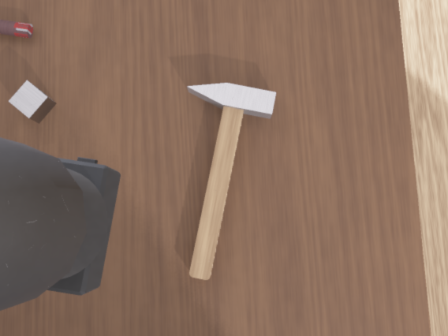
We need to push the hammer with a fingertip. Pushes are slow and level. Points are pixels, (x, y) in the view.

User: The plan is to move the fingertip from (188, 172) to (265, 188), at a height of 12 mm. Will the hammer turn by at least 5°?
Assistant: Yes
